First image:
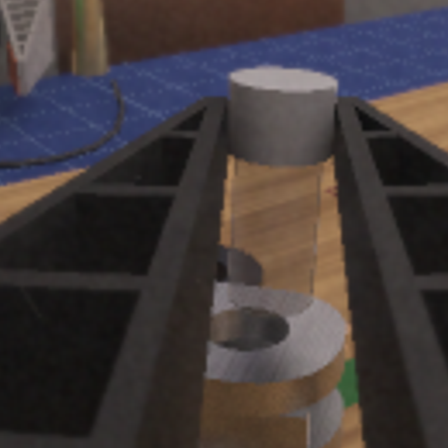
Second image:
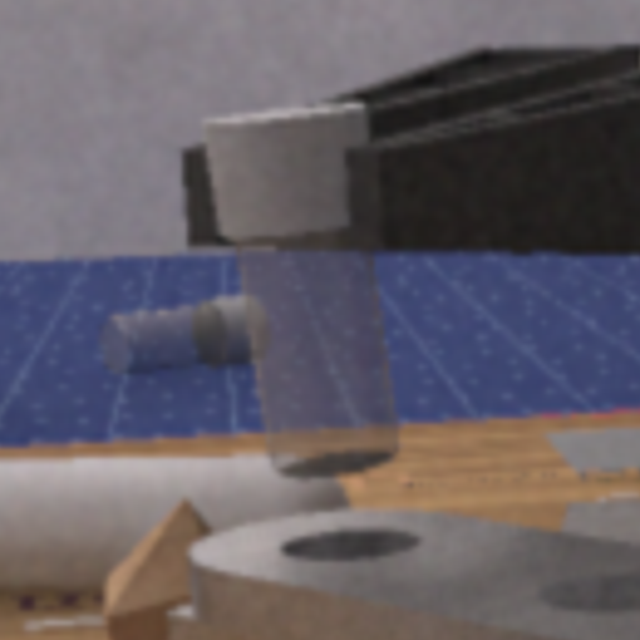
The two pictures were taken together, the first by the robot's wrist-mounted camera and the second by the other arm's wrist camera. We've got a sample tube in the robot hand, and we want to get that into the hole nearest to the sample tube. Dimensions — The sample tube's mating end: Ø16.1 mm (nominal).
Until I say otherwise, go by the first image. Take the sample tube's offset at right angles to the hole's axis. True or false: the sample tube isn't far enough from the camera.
True
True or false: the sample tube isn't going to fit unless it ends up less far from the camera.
False
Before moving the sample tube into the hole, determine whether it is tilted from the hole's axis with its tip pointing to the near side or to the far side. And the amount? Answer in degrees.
4 degrees to the near side
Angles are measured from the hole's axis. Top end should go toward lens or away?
toward
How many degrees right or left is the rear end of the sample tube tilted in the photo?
3° right.
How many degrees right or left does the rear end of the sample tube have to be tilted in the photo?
3° left.
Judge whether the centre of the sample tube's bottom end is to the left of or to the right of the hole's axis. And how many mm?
4.6 mm right
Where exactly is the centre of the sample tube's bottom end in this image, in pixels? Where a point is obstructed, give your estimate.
[269, 301]
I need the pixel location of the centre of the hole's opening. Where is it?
[246, 328]
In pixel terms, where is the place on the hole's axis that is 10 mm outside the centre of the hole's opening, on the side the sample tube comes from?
[245, 284]
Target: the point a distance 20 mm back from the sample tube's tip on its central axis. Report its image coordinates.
[275, 204]
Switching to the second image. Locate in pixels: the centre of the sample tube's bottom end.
[336, 464]
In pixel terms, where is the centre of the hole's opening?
[350, 544]
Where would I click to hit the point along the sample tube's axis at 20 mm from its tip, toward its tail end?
[313, 307]
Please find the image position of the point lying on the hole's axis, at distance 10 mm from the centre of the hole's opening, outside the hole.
[345, 465]
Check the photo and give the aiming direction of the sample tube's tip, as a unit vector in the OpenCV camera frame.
[0.10, 0.97, 0.24]
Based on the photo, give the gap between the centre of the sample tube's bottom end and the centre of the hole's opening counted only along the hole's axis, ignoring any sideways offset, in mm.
8.9
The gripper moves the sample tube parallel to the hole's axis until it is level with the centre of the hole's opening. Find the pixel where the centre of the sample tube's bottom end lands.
[341, 533]
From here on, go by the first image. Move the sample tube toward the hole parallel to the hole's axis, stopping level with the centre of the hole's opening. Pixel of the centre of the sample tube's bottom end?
[270, 341]
